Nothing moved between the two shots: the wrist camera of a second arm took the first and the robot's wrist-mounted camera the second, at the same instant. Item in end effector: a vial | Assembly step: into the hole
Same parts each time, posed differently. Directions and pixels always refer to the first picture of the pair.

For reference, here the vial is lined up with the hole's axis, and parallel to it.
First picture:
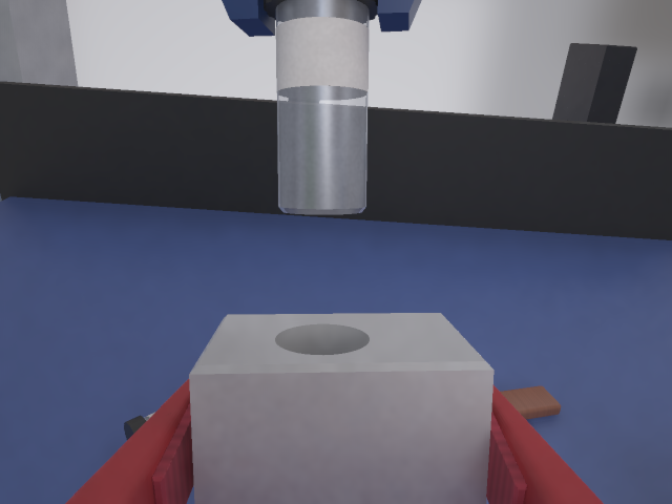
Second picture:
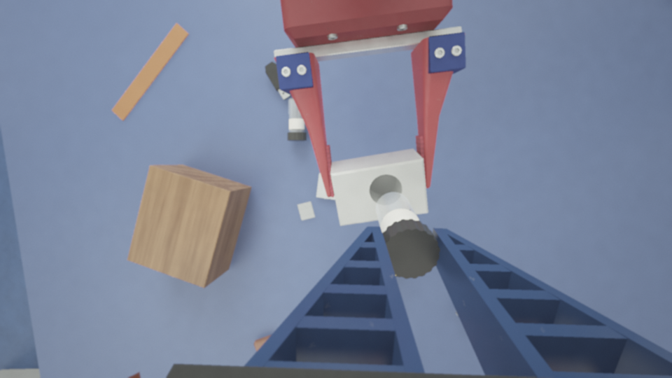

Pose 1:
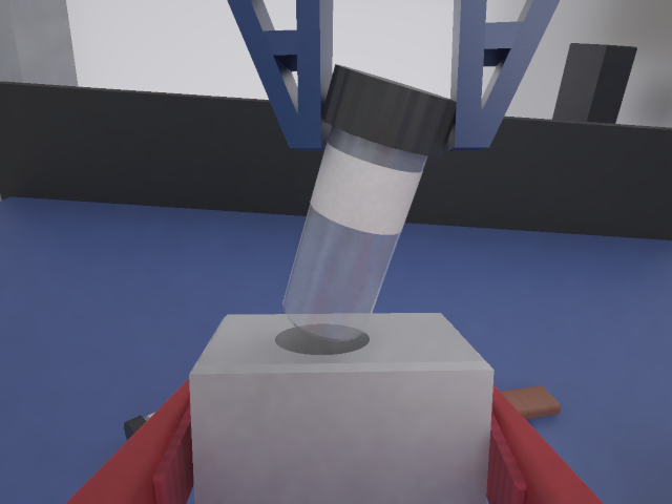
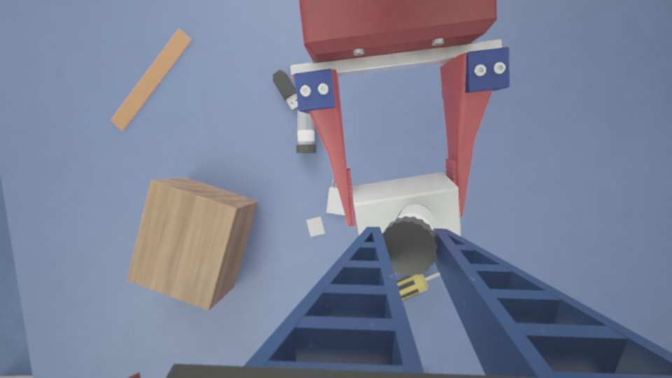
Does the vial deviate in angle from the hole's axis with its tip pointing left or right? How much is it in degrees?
15° left

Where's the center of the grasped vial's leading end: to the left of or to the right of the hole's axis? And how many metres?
0.0002 m right
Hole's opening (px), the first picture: (322, 338)
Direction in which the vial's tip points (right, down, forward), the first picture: [-0.28, 0.89, 0.36]
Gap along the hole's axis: 0.0047 m

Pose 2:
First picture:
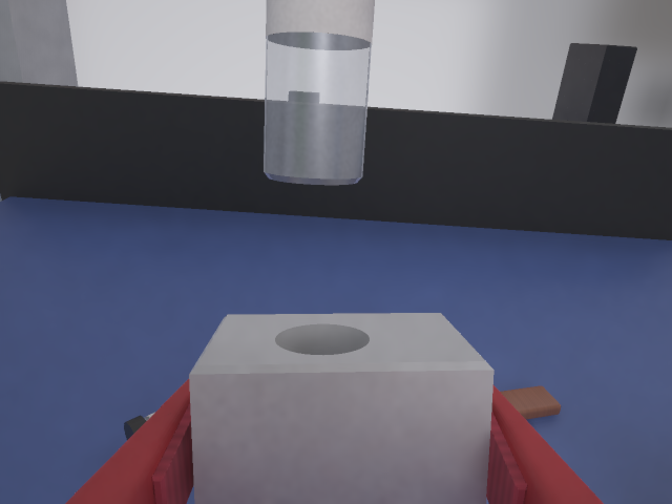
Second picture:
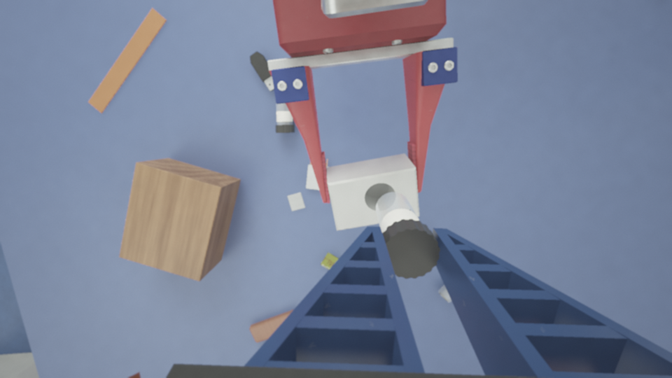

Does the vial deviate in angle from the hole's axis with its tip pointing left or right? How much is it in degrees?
3° left

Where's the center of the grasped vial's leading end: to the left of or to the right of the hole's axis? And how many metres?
0.0016 m left
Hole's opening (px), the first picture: (322, 338)
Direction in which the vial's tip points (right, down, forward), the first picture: [-0.06, 0.97, 0.25]
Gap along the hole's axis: 0.0301 m

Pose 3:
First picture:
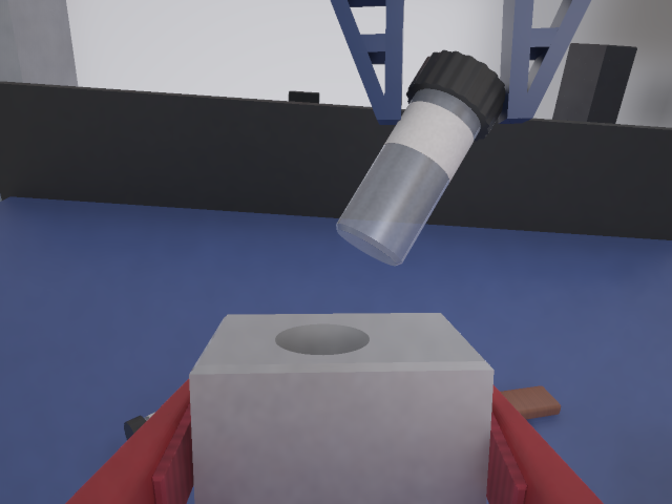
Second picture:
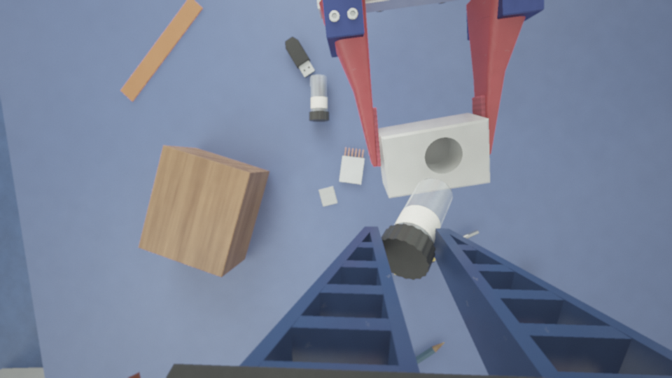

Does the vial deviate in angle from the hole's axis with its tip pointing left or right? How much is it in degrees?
30° left

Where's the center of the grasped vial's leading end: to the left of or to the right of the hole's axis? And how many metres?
0.0087 m right
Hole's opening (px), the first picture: (322, 338)
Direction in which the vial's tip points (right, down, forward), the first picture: [-0.51, 0.85, -0.11]
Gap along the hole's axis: 0.0157 m

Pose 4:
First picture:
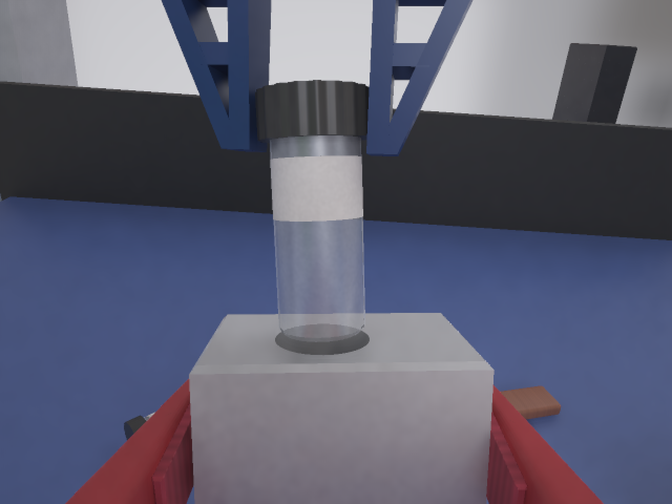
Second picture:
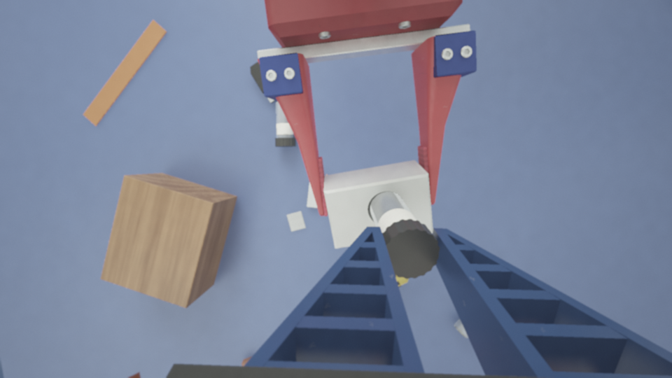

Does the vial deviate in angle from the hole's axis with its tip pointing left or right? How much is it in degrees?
2° right

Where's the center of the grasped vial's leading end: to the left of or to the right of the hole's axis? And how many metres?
0.0000 m
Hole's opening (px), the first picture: (322, 338)
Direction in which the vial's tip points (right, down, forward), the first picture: [0.03, 0.99, 0.15]
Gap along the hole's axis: 0.0024 m

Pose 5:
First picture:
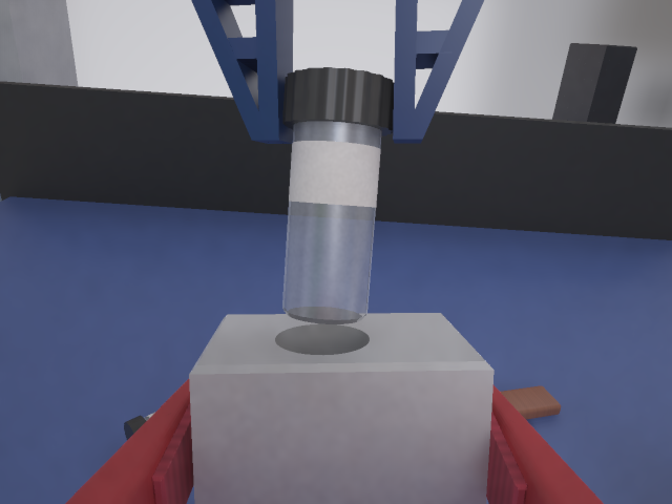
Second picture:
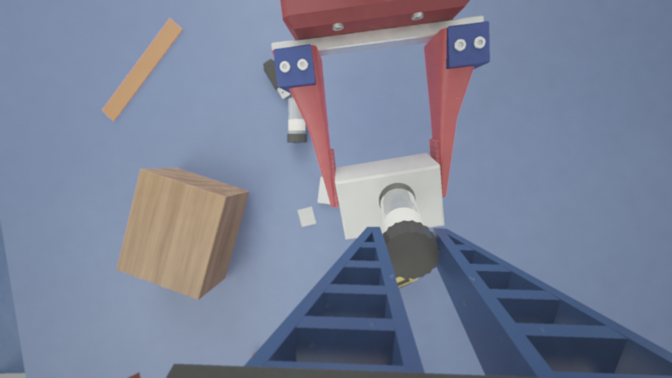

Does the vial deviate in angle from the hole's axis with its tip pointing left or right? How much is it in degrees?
4° left

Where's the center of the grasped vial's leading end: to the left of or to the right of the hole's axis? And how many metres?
0.0004 m right
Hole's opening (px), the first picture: (322, 338)
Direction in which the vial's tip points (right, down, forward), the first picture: [-0.07, 0.99, 0.10]
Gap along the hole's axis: 0.0047 m
